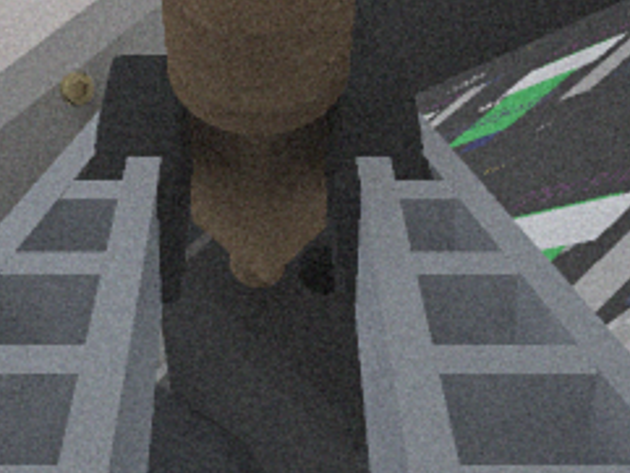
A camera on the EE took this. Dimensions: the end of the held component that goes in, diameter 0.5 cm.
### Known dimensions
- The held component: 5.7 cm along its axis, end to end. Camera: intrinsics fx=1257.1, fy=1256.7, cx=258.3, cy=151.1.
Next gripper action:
Shift the held component 6 mm right. Then guide it straight in.
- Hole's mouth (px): [325, 268]
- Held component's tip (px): [258, 264]
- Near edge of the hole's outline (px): [325, 294]
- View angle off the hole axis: 28 degrees
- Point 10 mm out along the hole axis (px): [331, 213]
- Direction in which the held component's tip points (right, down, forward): [0.00, 0.55, 0.84]
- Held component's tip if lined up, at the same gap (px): [325, 268]
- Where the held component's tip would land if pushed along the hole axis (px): [258, 265]
